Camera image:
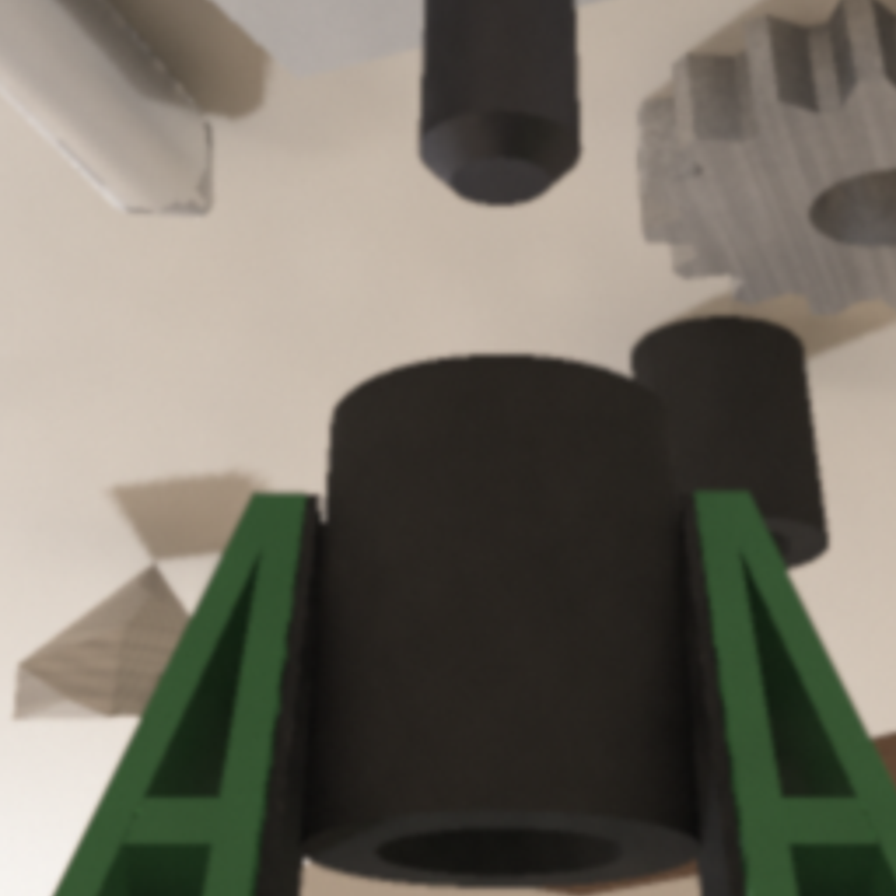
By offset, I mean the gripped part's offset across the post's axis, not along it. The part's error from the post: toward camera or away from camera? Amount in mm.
Away from camera, 9.0 mm.
